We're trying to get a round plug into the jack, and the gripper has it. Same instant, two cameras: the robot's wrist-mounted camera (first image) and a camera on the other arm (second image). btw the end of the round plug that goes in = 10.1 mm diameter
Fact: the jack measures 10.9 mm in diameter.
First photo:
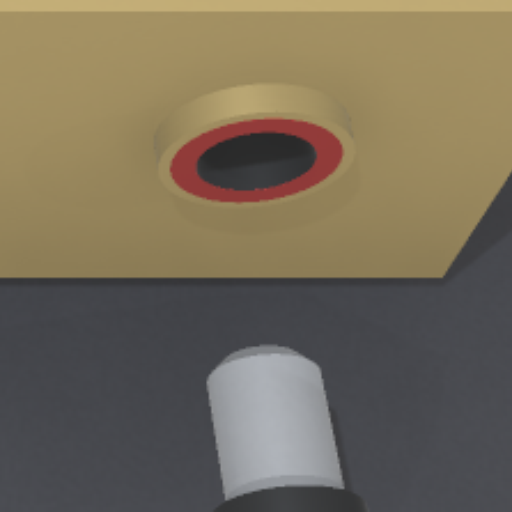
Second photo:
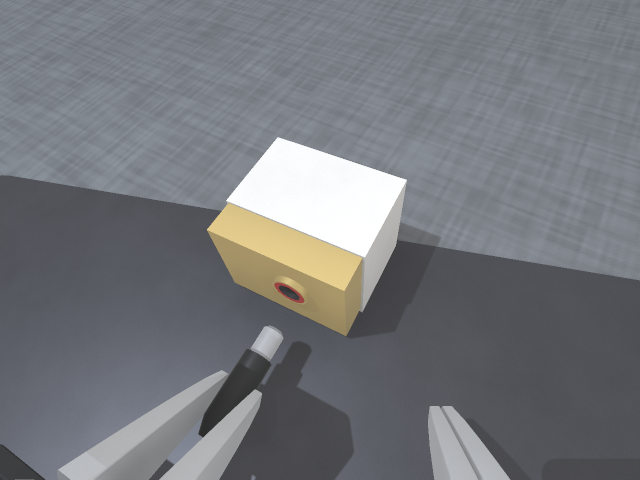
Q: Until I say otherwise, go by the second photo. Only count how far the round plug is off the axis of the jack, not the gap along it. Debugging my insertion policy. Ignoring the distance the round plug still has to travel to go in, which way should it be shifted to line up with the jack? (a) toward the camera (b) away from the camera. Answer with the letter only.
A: a
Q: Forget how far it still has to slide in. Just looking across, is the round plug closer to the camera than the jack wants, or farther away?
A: farther away
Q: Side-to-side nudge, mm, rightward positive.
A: -3.5 mm
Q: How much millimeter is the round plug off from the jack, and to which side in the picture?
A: 3.5 mm to the right
